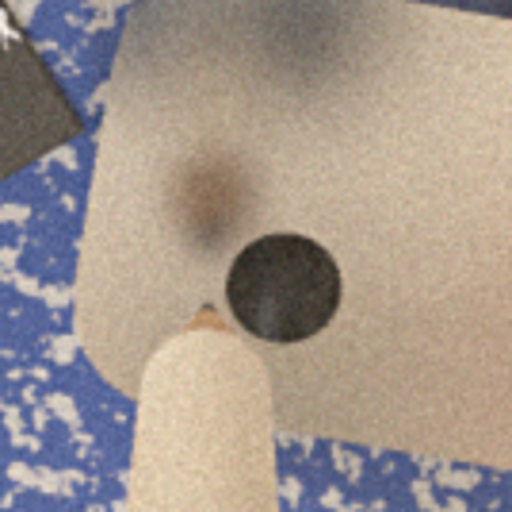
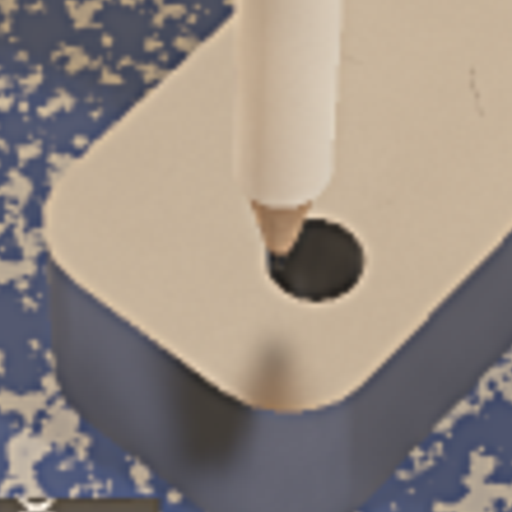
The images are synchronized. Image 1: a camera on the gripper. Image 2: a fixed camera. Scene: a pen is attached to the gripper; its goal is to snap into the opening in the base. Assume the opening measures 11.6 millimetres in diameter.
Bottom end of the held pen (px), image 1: (208, 307)
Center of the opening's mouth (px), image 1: (283, 288)
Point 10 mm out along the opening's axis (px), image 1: (287, 325)
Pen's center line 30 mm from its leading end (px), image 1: (204, 445)
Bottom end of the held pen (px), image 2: (278, 265)
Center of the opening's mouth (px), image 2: (315, 259)
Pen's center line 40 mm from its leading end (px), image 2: (286, 53)
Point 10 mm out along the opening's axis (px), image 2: (317, 211)
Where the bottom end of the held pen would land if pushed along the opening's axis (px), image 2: (276, 302)
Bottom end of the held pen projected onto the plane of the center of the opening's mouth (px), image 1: (208, 279)

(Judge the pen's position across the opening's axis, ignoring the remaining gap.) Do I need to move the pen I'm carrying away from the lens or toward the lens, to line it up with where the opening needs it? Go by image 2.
I need to move it away from the lens.
